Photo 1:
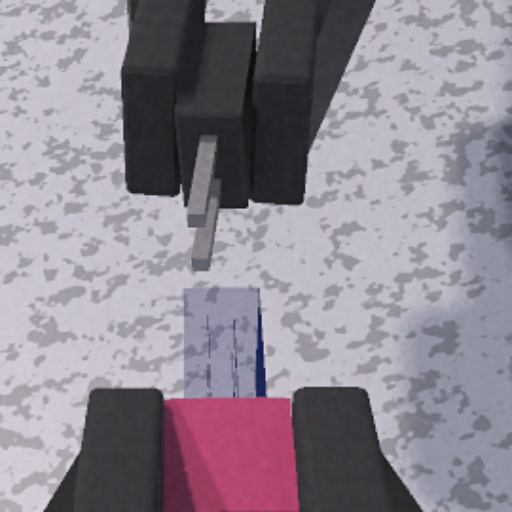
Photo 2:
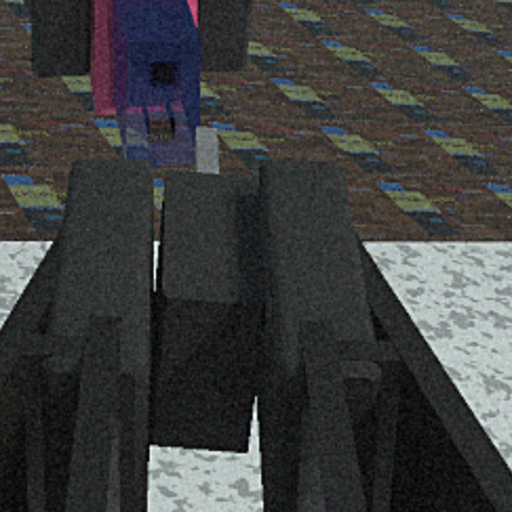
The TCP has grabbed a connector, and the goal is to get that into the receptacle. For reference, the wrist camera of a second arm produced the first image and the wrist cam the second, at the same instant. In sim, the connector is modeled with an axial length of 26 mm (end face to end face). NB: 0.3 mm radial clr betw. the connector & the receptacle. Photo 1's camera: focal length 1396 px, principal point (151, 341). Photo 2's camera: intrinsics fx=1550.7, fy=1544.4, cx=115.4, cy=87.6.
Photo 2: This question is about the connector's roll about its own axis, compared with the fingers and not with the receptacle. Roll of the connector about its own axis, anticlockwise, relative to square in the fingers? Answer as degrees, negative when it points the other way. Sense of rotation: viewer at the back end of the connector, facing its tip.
-4

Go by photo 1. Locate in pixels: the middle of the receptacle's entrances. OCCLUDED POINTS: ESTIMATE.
(220, 336)

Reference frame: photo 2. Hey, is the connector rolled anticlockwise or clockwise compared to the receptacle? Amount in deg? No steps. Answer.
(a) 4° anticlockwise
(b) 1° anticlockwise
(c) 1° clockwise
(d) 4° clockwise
d

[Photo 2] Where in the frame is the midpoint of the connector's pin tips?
(202, 167)

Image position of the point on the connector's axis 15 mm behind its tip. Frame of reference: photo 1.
(216, 136)

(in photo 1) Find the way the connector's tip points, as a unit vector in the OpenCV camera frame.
[-0.14, 0.72, -0.69]

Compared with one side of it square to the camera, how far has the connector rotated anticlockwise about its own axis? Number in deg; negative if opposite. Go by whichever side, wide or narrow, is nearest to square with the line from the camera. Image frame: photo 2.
-6

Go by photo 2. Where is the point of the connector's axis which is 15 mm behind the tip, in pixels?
(204, 275)

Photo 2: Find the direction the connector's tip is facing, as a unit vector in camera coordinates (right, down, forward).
[0.04, -0.43, 0.90]

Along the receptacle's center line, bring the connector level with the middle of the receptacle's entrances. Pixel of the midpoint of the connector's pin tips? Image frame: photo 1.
(200, 335)

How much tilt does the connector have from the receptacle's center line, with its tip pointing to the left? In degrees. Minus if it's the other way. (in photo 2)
-7

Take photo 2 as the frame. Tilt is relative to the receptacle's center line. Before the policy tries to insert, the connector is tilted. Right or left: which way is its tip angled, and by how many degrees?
Right, 7 degrees

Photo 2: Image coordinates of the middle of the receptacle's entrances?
(163, 104)

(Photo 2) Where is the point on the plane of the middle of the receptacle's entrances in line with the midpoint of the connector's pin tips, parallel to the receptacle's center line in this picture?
(183, 102)

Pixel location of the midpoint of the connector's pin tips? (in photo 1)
(198, 243)
